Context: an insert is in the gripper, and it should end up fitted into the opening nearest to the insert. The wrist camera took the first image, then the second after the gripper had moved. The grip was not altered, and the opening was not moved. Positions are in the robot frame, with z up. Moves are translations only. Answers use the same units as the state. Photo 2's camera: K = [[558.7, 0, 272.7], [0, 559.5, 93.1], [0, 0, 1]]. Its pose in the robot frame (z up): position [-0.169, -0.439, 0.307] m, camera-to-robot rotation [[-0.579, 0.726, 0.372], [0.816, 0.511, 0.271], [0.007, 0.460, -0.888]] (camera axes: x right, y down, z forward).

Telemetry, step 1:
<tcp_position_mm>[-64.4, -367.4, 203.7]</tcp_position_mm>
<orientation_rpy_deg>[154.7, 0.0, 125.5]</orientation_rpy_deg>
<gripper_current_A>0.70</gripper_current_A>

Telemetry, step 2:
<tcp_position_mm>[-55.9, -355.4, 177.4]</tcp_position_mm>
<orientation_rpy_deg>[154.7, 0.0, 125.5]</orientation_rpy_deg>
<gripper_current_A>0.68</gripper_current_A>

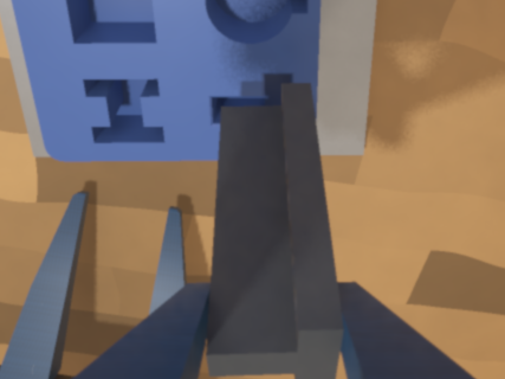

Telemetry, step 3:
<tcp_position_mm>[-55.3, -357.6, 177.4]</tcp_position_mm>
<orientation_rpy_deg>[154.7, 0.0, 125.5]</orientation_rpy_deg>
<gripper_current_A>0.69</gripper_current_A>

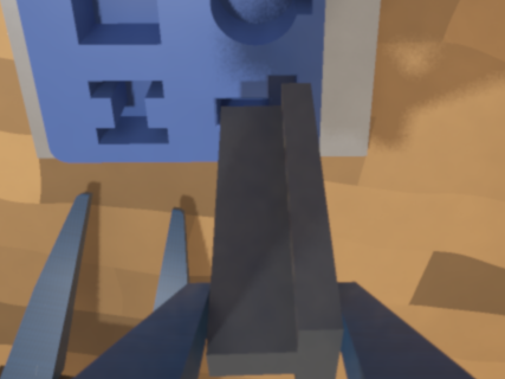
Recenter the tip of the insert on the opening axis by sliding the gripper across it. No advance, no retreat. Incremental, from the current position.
[13.4, 3.7, 0.0]
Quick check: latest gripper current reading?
0.69 A
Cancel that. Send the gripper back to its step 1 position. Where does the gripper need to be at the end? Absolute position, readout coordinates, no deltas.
[-64.4, -367.4, 203.7]
